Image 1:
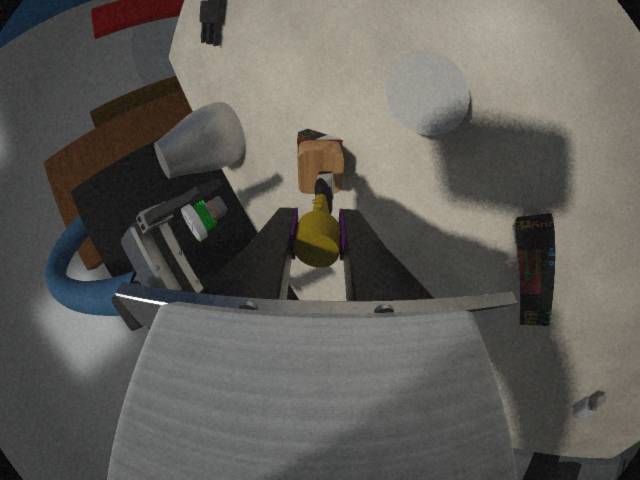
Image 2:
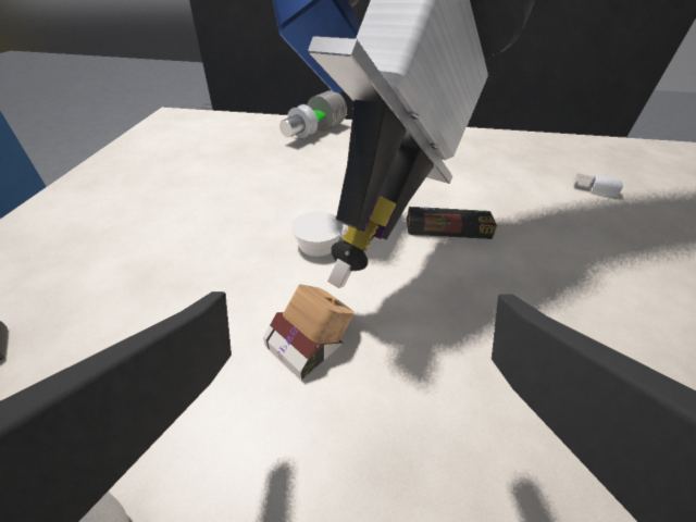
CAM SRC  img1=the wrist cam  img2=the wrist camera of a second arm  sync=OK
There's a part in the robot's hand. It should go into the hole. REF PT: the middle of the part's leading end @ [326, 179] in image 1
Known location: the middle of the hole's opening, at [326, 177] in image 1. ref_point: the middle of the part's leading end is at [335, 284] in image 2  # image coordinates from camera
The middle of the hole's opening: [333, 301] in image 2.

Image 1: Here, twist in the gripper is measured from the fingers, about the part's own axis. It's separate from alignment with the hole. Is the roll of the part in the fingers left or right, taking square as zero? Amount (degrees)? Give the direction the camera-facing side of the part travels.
Left, 13 degrees
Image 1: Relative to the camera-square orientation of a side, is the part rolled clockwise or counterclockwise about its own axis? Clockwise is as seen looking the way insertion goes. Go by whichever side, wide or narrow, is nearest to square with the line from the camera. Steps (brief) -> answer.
Across its leading end, its midline runs from [319, 180] to [333, 179]
Square to the camera, that would run from [319, 178] to [333, 180]
So it's rolled about 18° counterclockwise
=> Counterclockwise
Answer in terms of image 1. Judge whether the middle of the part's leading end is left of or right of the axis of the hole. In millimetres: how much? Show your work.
Leading end at [326, 179], hole at [326, 177]
Gap along the axis ≈ 8.6 mm
Pushed straight in, it lands at [325, 172]
Its miss has a component of 0.0 px left
Scale that way ≈ 1.71 px/mm
Offset = 0.0 / 1.71 = 0.0 mm
=> 0.0 mm
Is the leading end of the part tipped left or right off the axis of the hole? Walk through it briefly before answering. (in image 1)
Leading end at [326, 179]
50 mm back along its center line: [316, 247]
If it were straight, that would be at [333, 247]
The difference has a component of 16.7 px left
At about 2.53 px/mm, that's 16.7 / 2.53 = 6.6 mm
Its back end leans asin(6.6 / 50) = 8° that way, so its leading end points right
=> Right
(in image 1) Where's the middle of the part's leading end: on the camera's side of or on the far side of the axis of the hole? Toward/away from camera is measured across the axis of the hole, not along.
Camera's side
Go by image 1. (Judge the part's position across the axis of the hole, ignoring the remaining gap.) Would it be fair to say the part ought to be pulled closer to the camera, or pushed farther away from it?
pushed
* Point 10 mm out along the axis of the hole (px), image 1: [327, 187]
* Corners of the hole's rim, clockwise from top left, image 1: [319, 171], [334, 171], [333, 184], [318, 184]
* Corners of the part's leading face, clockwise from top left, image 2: [326, 281], [332, 279], [344, 286], [339, 288]
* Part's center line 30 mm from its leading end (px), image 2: [359, 234]
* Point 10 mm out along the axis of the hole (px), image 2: [342, 285]
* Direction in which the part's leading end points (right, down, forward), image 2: [-0.42, 0.88, 0.22]
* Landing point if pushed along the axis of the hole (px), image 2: [328, 297]
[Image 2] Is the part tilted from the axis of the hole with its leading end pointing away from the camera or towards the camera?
Away
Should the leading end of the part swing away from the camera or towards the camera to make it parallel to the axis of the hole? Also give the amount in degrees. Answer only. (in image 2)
Towards, 7 degrees
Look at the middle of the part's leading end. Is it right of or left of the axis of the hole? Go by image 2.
Left
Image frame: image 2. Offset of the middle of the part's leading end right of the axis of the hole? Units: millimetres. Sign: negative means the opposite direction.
-3.8
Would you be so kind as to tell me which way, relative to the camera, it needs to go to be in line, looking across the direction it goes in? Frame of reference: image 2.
Toward the camera
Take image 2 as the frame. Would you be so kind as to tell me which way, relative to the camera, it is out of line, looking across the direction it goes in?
Away from the camera
